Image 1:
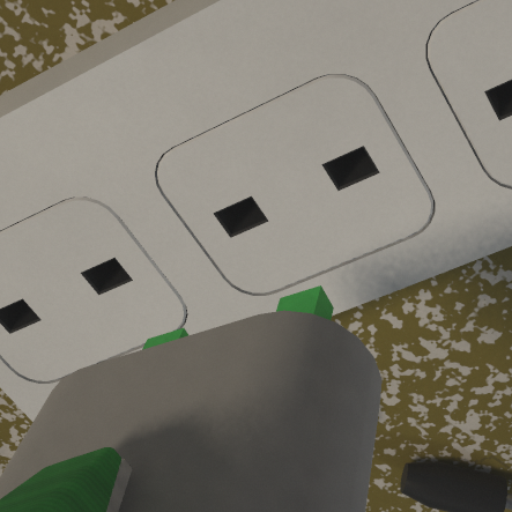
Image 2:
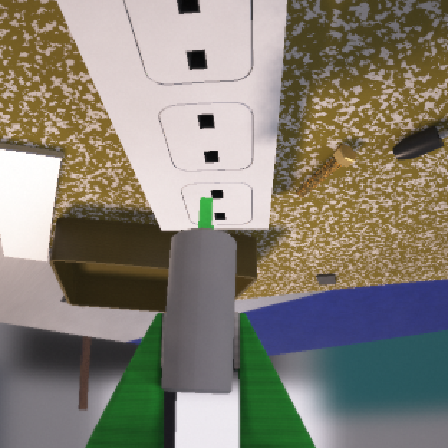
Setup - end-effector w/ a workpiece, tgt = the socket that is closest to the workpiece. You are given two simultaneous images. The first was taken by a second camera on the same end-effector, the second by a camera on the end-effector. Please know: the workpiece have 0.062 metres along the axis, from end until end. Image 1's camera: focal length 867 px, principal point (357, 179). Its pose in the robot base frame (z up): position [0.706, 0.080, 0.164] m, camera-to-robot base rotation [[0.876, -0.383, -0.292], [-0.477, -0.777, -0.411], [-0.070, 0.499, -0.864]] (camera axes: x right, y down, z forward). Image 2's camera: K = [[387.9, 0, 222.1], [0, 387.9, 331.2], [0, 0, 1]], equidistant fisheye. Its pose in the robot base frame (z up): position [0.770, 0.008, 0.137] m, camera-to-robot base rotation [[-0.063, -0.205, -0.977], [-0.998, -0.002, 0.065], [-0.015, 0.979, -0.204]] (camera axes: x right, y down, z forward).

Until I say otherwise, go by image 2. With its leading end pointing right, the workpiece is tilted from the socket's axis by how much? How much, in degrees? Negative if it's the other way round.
1
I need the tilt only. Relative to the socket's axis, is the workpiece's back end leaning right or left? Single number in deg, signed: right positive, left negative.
-1
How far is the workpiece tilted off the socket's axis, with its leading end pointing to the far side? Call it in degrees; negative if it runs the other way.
-3
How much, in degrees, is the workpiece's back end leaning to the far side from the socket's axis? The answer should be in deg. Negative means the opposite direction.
3
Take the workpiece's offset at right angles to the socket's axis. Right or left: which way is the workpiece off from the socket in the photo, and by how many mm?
Right, 0.6 mm
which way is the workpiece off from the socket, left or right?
right
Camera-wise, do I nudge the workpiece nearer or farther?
nearer
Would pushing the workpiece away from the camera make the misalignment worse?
Yes
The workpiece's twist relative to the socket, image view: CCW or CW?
CW
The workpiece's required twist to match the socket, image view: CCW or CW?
CCW
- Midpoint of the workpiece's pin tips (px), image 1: (238, 321)
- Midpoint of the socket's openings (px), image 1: (294, 193)
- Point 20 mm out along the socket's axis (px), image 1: (277, 261)
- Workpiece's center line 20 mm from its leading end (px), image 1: (199, 426)
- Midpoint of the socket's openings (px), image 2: (209, 140)
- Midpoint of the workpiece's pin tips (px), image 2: (207, 215)
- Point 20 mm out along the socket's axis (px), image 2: (207, 181)
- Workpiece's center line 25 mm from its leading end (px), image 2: (204, 281)
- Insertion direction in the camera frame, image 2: [0.02, -0.98, 0.20]
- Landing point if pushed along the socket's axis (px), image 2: (210, 147)
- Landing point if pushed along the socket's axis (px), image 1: (273, 203)
